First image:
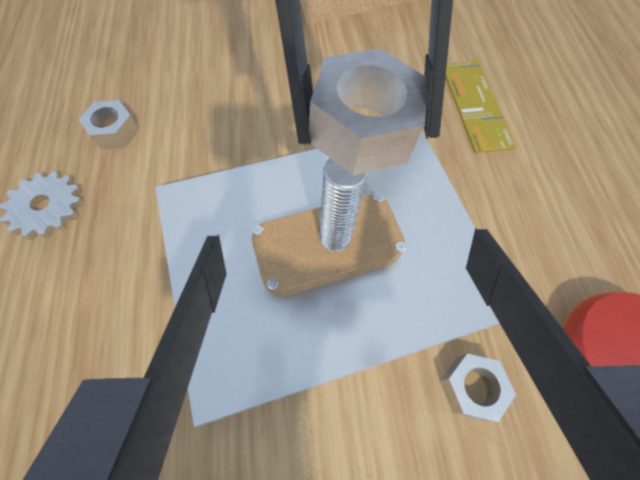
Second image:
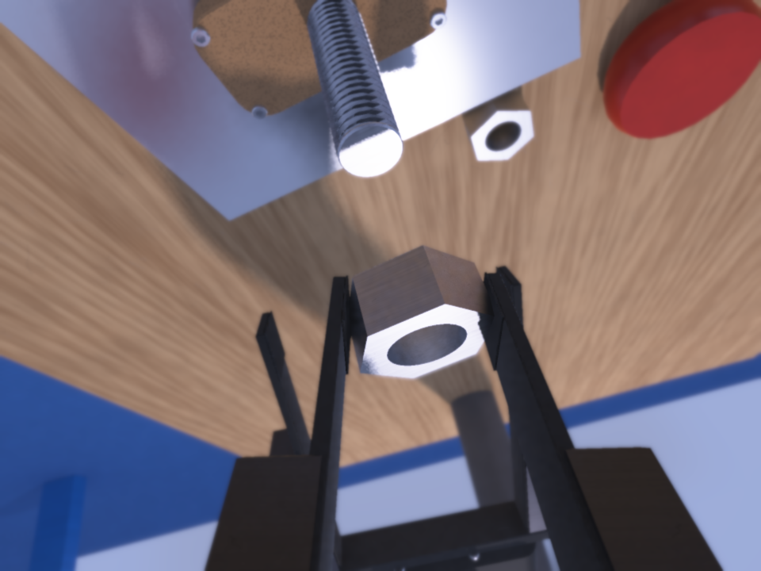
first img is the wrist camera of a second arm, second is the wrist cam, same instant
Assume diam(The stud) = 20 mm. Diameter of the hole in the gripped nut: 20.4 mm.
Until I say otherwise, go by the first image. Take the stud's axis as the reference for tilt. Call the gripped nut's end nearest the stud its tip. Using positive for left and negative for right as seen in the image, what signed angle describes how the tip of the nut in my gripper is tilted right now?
2°
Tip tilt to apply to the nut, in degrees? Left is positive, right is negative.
-2°
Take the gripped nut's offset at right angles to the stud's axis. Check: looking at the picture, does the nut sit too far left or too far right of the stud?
Too far right
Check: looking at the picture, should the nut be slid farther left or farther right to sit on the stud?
Farther left
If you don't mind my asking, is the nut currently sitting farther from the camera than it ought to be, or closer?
closer
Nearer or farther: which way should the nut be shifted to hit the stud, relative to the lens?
Farther
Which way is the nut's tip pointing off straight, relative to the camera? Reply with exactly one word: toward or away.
toward
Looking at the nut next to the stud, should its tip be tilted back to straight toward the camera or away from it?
Its tip should be tilted back away from the camera.
